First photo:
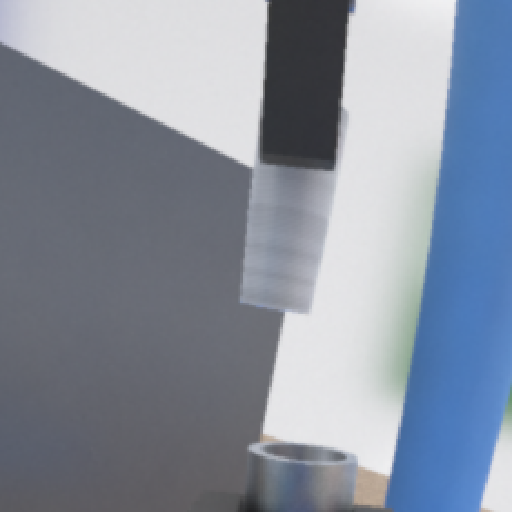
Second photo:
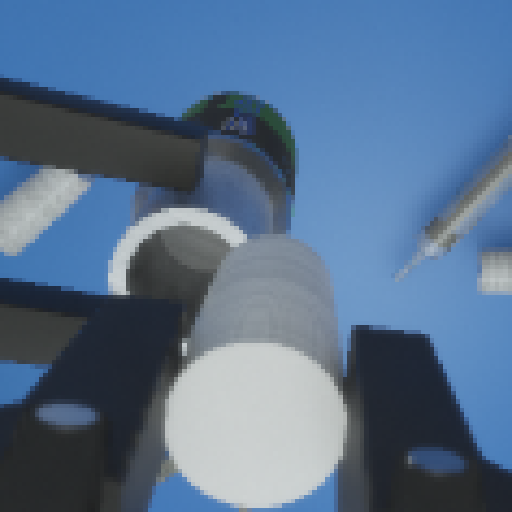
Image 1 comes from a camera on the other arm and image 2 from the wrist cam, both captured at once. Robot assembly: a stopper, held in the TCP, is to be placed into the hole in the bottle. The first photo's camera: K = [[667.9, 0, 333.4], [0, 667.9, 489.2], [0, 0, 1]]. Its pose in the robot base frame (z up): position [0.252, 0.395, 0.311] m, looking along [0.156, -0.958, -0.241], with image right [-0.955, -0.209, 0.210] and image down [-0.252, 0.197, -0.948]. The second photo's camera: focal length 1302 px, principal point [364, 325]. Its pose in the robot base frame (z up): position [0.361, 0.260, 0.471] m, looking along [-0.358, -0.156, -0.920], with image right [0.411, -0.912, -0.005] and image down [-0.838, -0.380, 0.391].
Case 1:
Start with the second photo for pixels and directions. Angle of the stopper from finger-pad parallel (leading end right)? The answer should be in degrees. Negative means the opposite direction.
0

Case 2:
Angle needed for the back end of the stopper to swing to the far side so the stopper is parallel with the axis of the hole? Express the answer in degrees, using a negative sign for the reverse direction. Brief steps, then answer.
If it were straight, the stopper would be seen about 16° from end-on
It's seen about 20° from end-on
Its back end leans 20 - 16 = 4° to the far side, so its leading end points to the near side
Answer: -4

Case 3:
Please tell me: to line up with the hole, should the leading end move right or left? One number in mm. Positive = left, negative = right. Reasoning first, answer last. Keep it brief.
Leading end at [273, 290], hole at [186, 283]
Gap along the axis ≈ 29.5 mm
Pushed straight in, it lands at [280, 238]
Its miss has a component of 79.9 px right
Scale that way ≈ 6.49 px/mm
Offset = 79.9 / 6.49 = 12.3 mm
Answer: 12.3

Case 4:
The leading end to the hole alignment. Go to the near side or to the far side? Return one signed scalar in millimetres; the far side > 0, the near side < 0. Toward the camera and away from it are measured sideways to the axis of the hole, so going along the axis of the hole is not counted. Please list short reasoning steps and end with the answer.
The second photo: leading end at [273, 290], hole at [186, 283]
The first photo: leading end at [275, 308], hole at [304, 452]
Let g be the gap along the axis, d the offset away from the second photo's camera, and s the offset to the right in the second photo
s ≈ 12.3 mm
In the second photo it looks -3.0 mm out along the axis: 0.29 g + 0.95 d - 0.1 s = -3.0
In the first photo it looks 31.4 mm out along the axis: 0.98 g - 0.02 d + 0.18 s = 31.4
Solving: g = 29.6 mm, d = -10.9 mm
Answer: 10.9
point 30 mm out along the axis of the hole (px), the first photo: [318, 309]
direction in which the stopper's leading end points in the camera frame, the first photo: [-0.18, 0.96, 0.22]
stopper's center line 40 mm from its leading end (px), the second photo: [256, 420]
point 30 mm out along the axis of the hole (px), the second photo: [164, 343]
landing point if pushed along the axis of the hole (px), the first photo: [264, 438]
